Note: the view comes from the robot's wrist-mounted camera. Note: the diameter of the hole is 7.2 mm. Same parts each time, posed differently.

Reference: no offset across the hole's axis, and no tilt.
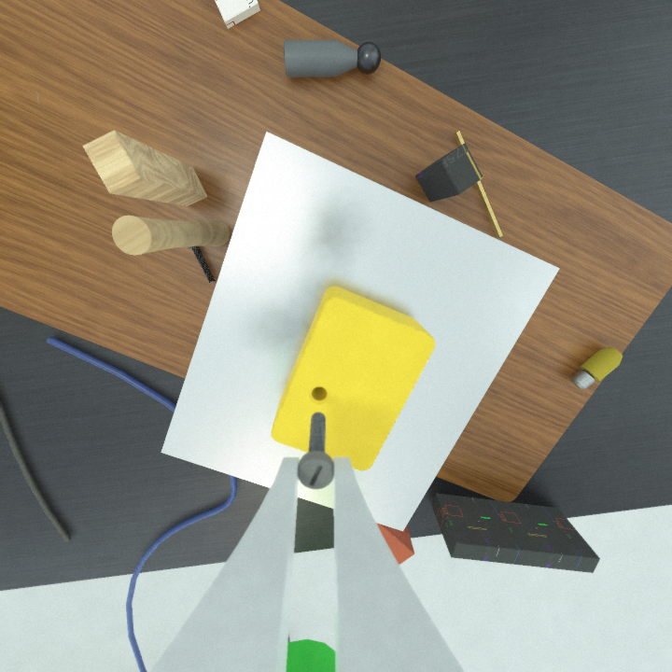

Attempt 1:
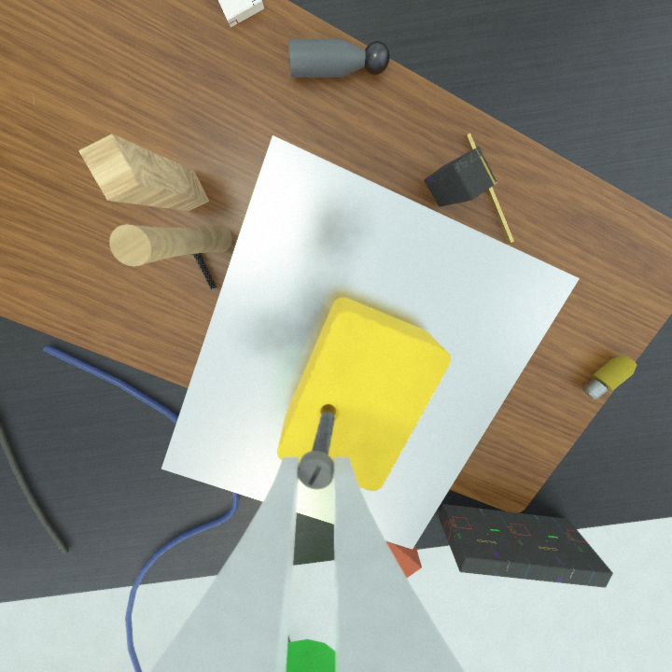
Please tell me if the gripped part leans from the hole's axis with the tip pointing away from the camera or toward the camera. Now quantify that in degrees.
0°
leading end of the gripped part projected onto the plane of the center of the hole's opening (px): (327, 404)

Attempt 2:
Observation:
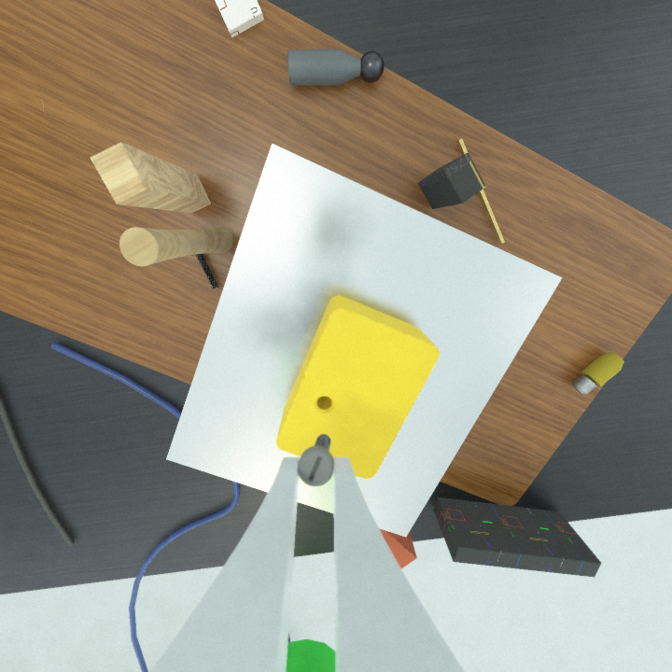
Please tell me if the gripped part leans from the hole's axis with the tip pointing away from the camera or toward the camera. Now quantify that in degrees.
away, 20°
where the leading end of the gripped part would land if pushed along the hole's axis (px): (324, 413)

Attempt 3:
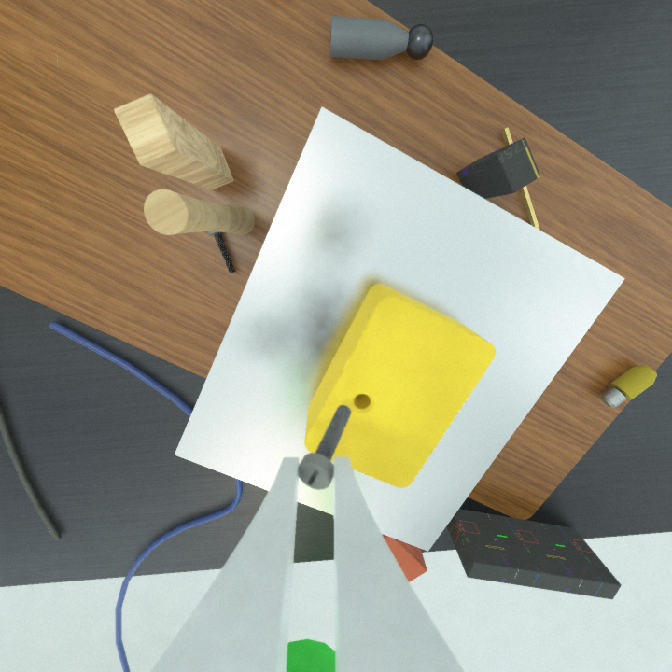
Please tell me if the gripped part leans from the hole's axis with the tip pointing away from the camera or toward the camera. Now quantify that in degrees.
toward, 7°
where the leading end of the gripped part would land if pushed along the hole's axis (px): (343, 402)

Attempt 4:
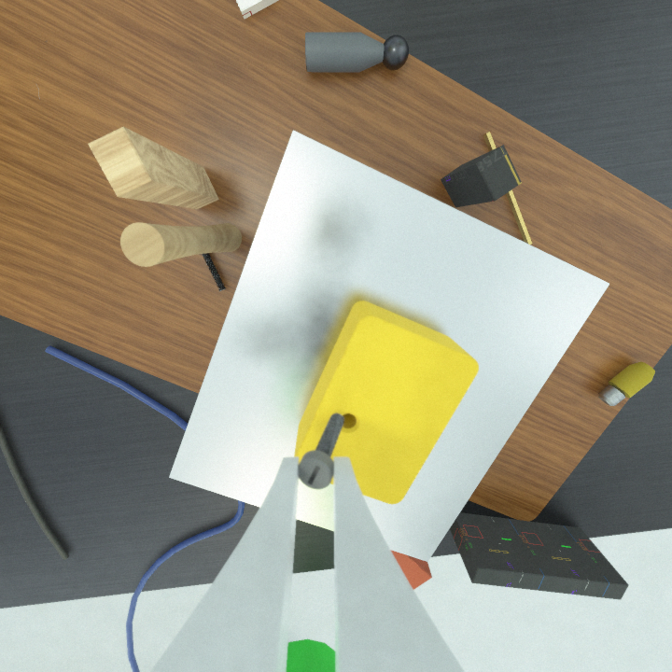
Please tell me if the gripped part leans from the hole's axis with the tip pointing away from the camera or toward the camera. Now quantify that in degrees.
away, 1°
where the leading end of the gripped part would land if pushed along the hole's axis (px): (337, 414)

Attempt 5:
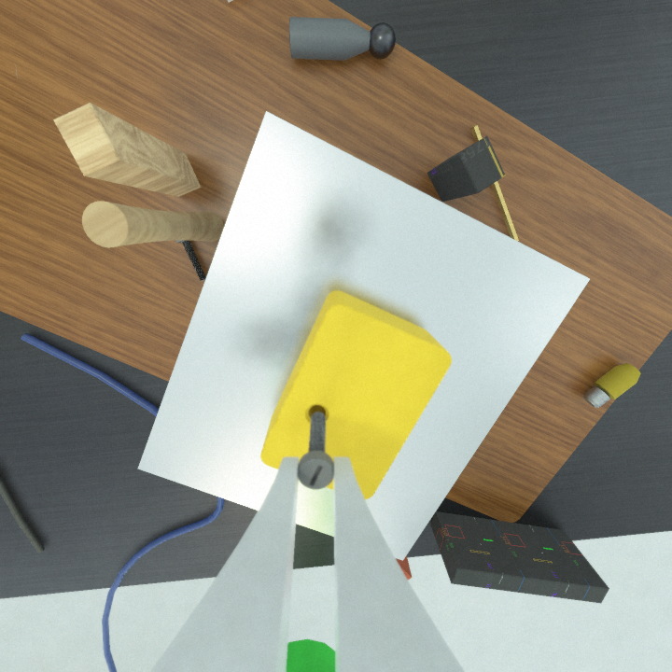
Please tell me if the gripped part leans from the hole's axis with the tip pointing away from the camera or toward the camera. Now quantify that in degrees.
0°
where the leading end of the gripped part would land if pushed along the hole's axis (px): (318, 417)

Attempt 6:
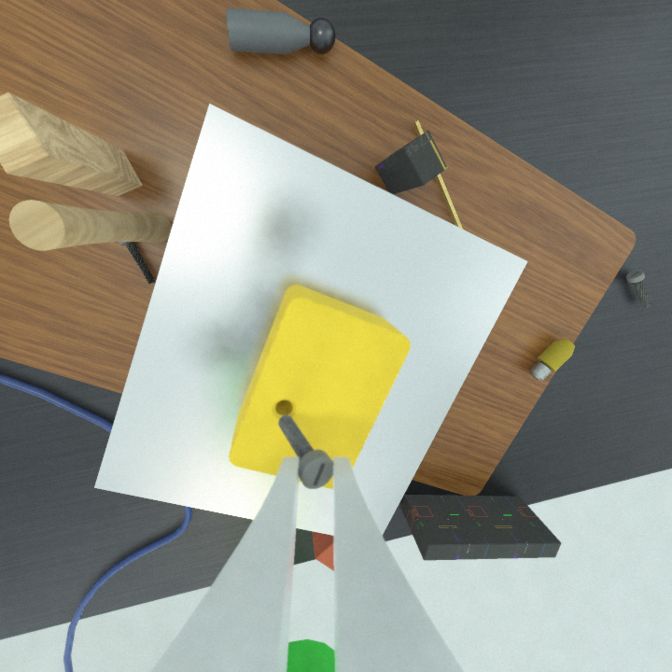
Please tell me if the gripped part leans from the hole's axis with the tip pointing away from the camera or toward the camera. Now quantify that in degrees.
0°
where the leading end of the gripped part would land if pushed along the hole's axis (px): (284, 416)

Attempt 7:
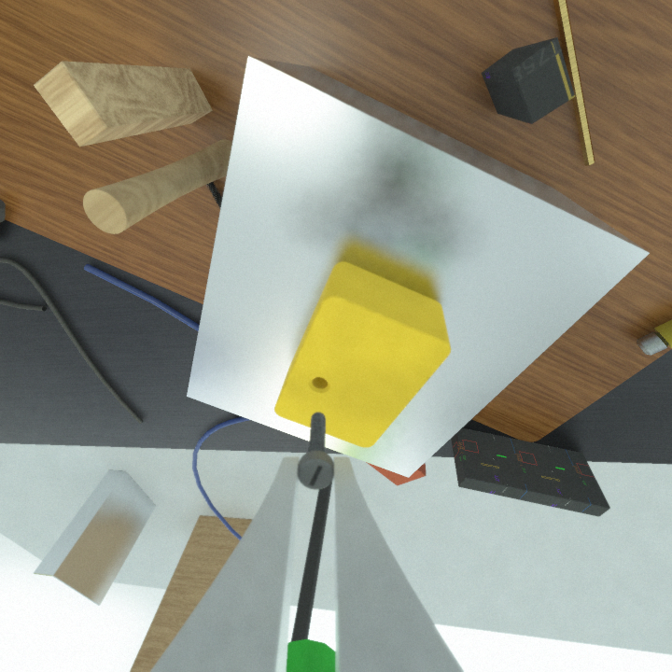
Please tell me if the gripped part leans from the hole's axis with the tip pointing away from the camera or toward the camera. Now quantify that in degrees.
away, 21°
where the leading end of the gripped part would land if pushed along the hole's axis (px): (324, 388)
